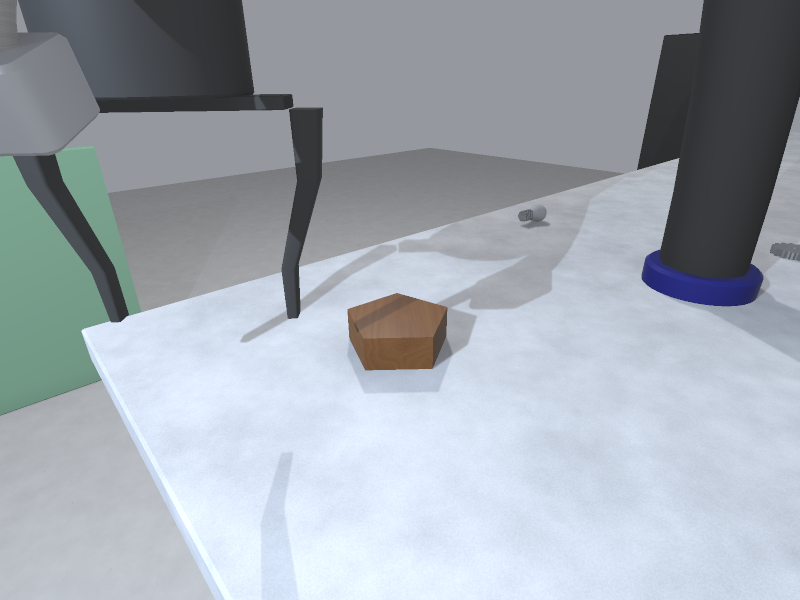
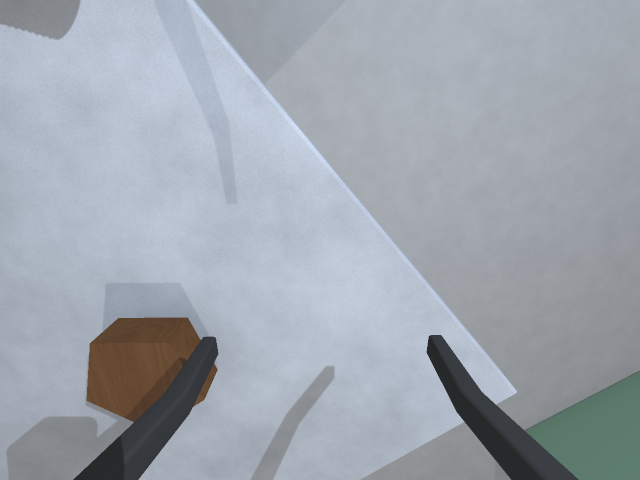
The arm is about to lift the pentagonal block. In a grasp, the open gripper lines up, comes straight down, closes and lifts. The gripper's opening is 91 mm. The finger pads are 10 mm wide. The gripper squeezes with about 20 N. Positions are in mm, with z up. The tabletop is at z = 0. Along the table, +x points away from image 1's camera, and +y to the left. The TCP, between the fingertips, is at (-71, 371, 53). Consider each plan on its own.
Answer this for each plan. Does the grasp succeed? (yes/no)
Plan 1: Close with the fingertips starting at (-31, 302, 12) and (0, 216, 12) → yes
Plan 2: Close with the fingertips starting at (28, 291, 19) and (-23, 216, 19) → yes
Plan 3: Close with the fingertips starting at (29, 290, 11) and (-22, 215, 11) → yes
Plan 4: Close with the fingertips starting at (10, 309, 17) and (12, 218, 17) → no
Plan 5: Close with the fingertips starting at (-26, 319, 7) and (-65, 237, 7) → no
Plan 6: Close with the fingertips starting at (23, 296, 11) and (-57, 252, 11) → yes
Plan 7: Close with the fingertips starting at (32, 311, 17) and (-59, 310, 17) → no
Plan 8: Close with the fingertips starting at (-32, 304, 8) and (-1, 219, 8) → yes
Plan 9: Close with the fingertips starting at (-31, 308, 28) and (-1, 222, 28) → no
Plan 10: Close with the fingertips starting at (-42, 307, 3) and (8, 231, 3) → yes
